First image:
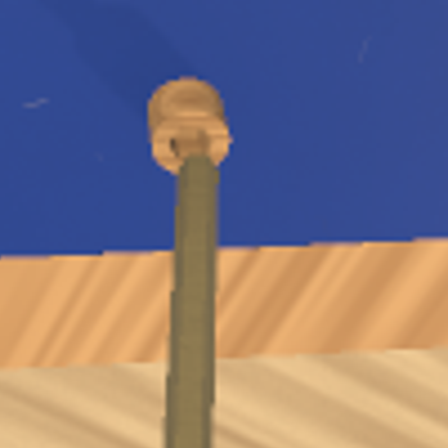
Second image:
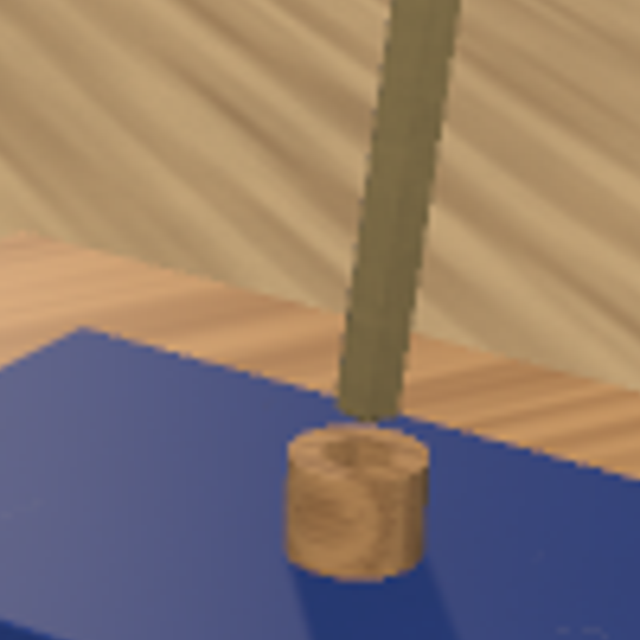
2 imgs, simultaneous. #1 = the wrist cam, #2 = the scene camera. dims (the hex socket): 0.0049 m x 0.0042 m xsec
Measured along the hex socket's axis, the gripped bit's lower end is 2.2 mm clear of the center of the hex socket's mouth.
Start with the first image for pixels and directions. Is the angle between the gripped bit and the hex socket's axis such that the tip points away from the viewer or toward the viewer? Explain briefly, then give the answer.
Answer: Tip at (198, 168)
30 mm back along its center line: (191, 345)
If it were straight, that would be at (233, 358)
The difference has a component of 17.8 px toward the viewer
At about 7.91 px/mm, that's 17.8 / 7.91 = 2.3 mm
Its rear end leans asin(2.3 / 30) = 4° that way, so its tip points away from the viewer
Answer: away
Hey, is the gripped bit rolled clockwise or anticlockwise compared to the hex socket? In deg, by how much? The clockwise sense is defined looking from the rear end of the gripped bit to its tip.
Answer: Unclear from this view: probably between 8° clockwise and 24° anticlockwise. I'd look again from closer, or from another side.
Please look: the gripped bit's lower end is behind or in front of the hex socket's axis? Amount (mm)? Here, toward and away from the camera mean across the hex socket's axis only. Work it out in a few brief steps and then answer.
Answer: The first image: tip at (198, 168), hex socket at (191, 143)
The second image: tip at (366, 407), hex socket at (358, 453)
Let g be the gap along the axis, d the offset away from the first image's camera, and s the offset to the right in the first image
s ≈ 0.3 mm
In the first image it looks 2.7 mm out along the axis: 0.59 g + 0.81 d = 2.7
In the second image it looks 2.7 mm out along the axis: 0.92 g + 0.37 d + 0.14 s = 2.7
Solving: g = 2.2 mm, d = 1.7 mm
Answer: behind, 1.7 mm
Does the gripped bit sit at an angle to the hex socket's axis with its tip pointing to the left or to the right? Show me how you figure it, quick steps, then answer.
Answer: Tip at (198, 168)
30 mm back along its center line: (191, 345)
If it were straight, that would be at (233, 358)
The difference has a component of 38.5 px to the left
At about 10.76 px/mm, that's 38.5 / 10.76 = 3.6 mm
Its rear end leans asin(3.6 / 30) = 7° that way, so its tip points to the right
Answer: right
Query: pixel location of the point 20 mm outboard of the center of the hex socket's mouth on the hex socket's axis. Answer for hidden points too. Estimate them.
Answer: (212, 262)
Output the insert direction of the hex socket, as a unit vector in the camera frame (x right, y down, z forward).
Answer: [-0.10, -0.65, 0.75]
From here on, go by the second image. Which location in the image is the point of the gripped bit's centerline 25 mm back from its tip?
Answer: (424, 13)
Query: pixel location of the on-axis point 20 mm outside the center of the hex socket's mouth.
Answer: (373, 125)
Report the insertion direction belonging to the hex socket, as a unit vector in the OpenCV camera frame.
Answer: [-0.05, 0.92, 0.39]
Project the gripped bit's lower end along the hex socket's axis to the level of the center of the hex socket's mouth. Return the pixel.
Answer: (364, 441)
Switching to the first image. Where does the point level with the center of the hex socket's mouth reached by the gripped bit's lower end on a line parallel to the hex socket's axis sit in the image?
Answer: (196, 156)
